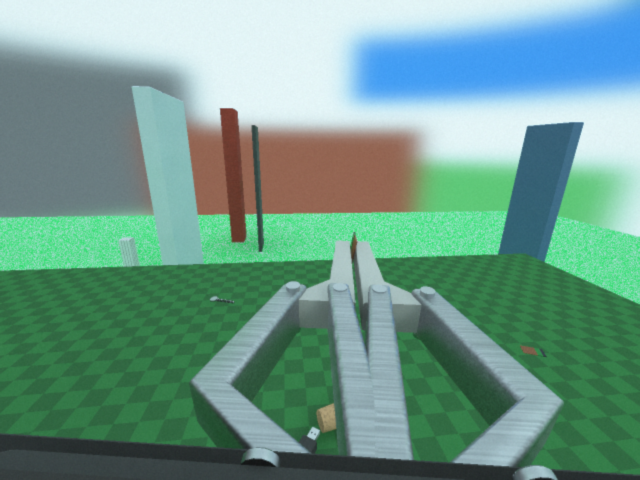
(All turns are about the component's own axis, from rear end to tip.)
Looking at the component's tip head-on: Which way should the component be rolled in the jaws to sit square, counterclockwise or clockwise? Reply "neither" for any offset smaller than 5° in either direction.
Clockwise
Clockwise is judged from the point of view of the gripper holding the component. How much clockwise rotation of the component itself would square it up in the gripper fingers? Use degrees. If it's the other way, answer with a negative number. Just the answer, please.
-10
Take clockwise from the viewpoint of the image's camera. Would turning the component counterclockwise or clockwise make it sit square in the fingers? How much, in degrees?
Counterclockwise, 10°
